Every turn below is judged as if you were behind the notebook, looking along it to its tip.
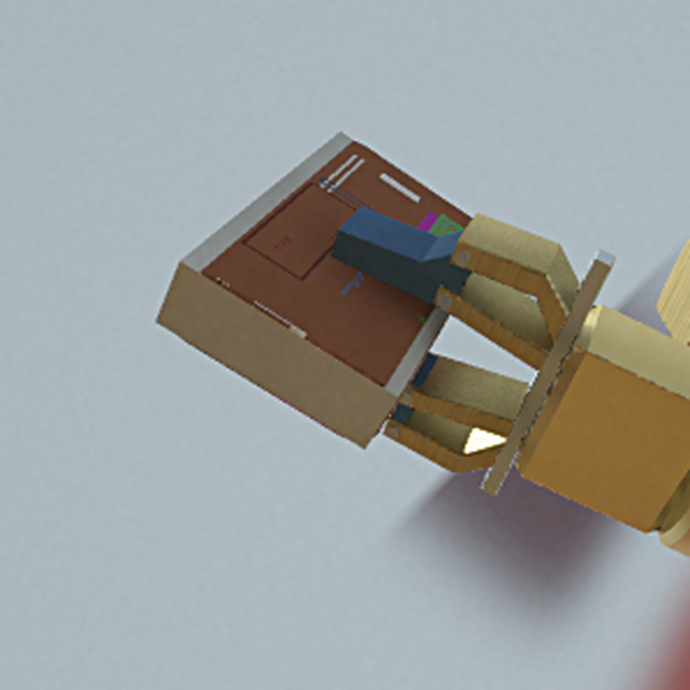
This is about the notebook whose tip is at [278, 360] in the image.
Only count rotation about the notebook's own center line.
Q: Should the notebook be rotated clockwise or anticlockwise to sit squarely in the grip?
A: Clockwise

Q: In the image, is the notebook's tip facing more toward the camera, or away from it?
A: Toward
